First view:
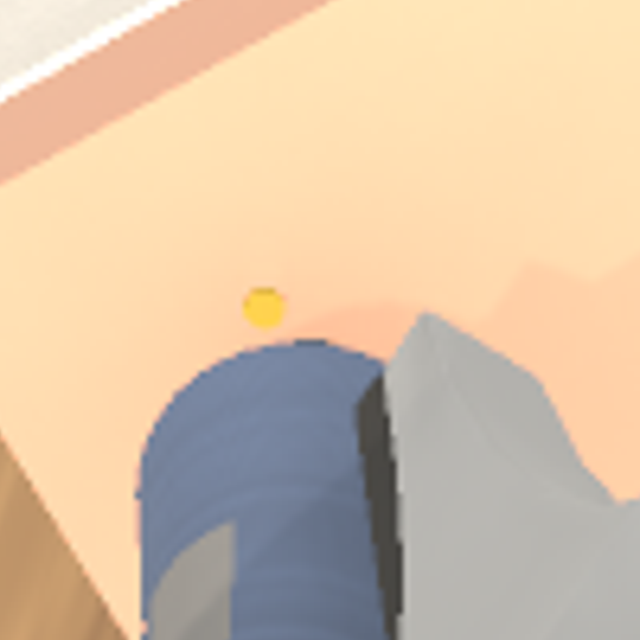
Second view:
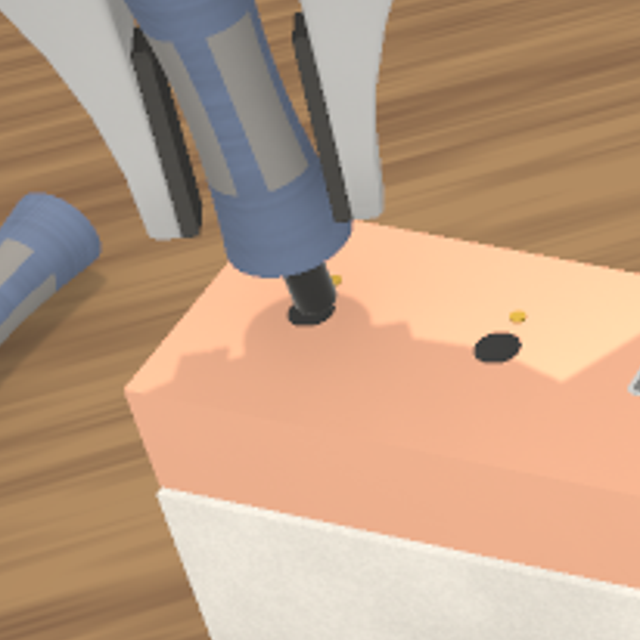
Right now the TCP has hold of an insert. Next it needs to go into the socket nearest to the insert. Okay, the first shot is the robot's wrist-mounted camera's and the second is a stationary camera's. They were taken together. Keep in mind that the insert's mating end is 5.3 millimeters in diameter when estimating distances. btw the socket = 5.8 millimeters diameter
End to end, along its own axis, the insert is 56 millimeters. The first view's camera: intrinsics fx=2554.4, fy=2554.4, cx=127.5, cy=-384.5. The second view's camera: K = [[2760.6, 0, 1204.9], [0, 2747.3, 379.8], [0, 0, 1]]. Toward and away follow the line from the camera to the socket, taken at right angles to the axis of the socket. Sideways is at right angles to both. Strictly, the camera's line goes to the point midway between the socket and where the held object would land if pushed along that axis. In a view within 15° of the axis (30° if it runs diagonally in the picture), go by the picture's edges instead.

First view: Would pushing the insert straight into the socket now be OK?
No. Tilt the insert's tail end 2° to the right and 4° toward the viewer, pivoting on its tip. Move the insert 1 mm away from the viewer. Then guide it straight in.
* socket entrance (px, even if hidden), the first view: (323, 403)
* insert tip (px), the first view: (313, 381)
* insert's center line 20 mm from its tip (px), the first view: (300, 614)
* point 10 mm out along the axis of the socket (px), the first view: (325, 498)
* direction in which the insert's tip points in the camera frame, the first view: [0.10, -0.19, 0.98]
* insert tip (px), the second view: (317, 302)
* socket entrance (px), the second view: (311, 311)
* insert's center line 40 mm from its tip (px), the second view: (212, 46)
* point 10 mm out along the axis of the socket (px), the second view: (292, 249)
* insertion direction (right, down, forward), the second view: [0.00, 0.73, 0.69]
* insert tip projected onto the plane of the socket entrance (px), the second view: (318, 304)
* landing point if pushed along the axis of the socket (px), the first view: (313, 378)
